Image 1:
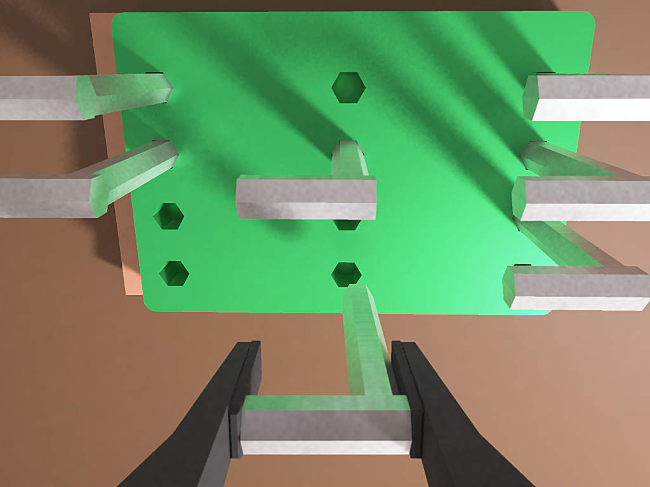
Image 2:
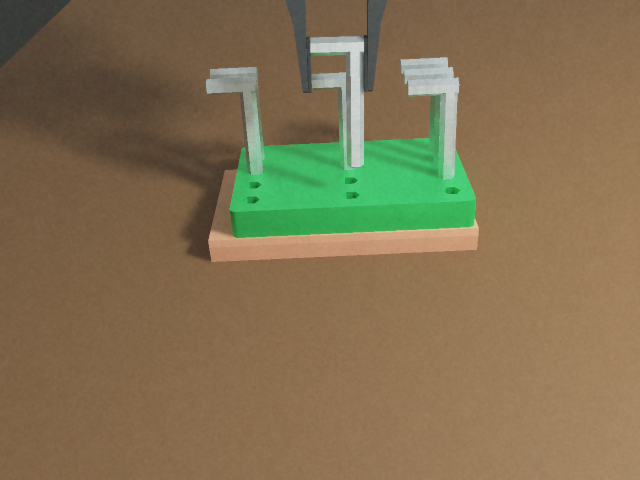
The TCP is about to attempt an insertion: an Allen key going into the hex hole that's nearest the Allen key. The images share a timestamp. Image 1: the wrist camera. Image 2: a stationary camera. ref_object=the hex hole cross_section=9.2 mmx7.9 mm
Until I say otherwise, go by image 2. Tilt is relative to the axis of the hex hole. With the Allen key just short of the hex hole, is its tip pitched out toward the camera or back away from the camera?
Out toward the camera
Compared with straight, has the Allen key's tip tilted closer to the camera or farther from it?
Closer to the camera.
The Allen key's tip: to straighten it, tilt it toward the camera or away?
Away, by 5°.
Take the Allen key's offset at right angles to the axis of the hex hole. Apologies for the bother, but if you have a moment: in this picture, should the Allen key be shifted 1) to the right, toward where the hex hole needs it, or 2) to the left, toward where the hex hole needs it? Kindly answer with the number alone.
2
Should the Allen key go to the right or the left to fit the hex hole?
It should go to the left.
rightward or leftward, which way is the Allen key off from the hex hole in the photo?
rightward
